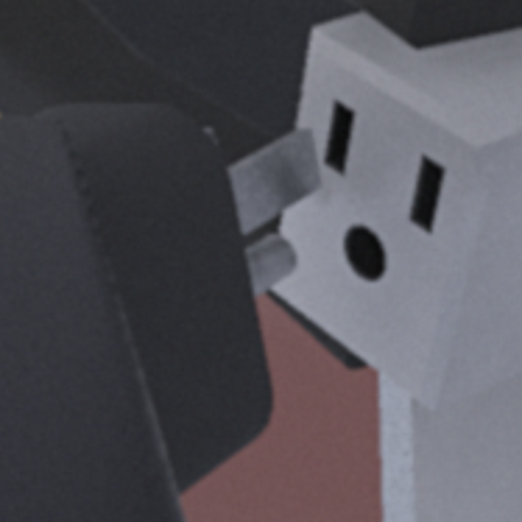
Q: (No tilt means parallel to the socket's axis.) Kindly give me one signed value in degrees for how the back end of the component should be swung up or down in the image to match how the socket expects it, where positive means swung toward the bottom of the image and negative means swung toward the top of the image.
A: -7°
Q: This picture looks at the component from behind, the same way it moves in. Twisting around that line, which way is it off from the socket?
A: Counterclockwise.
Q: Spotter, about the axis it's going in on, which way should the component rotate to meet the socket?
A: Clockwise
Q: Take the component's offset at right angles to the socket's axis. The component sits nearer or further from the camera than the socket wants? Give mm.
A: Further, 5.0 mm.
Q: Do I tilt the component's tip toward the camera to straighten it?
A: Yes.
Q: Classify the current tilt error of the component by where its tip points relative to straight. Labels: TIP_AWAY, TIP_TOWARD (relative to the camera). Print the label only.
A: TIP_AWAY
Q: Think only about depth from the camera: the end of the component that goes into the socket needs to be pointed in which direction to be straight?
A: Toward the camera
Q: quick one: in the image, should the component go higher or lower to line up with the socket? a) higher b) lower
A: b
